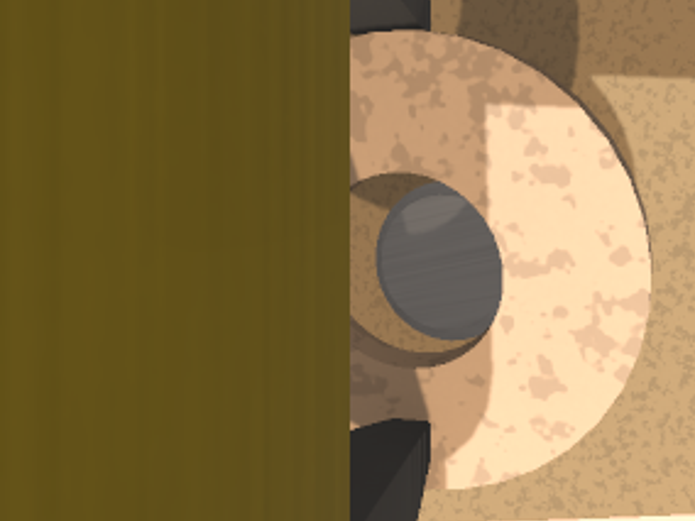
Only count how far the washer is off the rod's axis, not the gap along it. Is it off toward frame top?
Yes
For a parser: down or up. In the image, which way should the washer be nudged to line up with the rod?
down
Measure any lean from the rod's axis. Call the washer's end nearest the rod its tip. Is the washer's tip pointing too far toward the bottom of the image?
No
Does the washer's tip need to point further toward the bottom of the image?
Yes
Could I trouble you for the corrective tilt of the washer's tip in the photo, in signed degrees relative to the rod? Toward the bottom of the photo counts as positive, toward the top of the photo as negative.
+10°
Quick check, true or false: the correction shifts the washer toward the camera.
False
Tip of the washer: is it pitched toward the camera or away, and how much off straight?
Away, 3°
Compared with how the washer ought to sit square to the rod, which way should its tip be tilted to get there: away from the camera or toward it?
Toward it
